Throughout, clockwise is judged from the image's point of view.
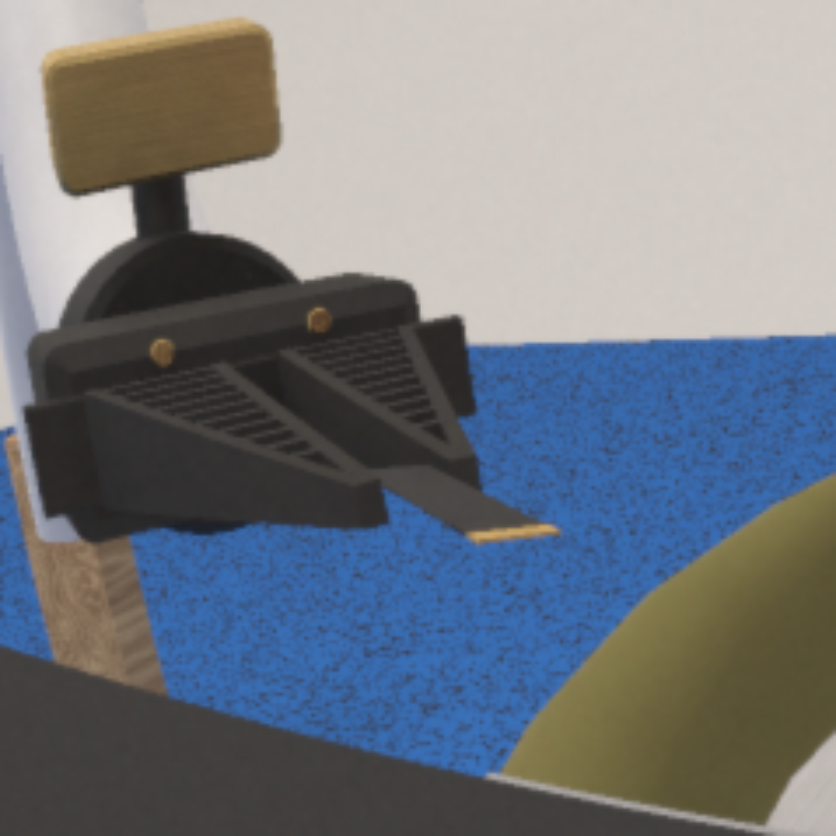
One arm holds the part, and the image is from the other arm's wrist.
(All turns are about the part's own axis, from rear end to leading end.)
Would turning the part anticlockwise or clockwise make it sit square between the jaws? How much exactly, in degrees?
anticlockwise, 8.1 deg

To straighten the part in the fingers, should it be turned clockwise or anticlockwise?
anticlockwise
